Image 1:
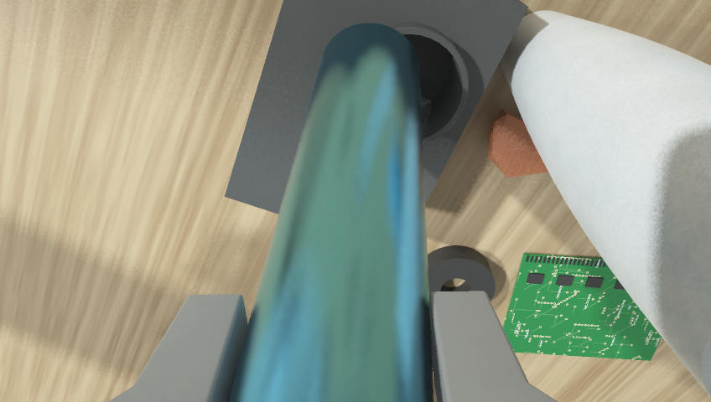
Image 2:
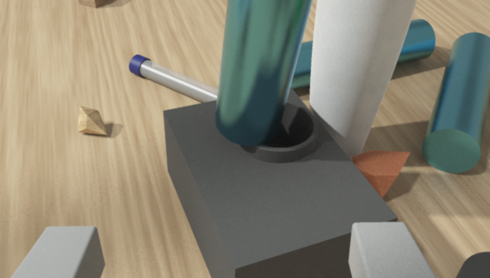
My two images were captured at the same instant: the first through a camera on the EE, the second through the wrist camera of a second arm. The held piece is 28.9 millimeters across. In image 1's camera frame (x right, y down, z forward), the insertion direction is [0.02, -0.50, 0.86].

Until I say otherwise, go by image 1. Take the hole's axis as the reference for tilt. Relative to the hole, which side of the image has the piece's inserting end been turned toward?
Right
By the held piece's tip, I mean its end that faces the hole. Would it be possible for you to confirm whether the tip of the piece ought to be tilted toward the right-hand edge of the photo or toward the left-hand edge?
It ought to be tilted toward the left-hand edge.
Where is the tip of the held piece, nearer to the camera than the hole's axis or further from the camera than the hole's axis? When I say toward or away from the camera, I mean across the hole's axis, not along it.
Nearer
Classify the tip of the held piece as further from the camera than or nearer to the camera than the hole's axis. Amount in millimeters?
8.4 mm nearer
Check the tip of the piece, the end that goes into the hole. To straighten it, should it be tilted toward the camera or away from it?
Away from it
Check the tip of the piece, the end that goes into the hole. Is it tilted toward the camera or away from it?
Toward the camera
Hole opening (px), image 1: [406, 91]
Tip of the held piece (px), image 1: [369, 71]
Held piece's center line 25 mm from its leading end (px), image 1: [364, 115]
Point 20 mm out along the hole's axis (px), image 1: [411, 114]
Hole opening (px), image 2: [276, 122]
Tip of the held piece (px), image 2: [247, 120]
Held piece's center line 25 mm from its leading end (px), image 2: [255, 78]
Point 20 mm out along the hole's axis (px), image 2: [280, 85]
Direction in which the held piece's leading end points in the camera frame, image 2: [-0.11, 0.65, 0.76]
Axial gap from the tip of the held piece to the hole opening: 2.7 mm
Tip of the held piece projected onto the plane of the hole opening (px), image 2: [247, 125]
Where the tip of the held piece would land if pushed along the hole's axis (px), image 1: [369, 68]
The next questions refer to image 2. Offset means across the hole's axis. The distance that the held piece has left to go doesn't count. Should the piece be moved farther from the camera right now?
Yes
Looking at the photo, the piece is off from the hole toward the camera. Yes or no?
Yes
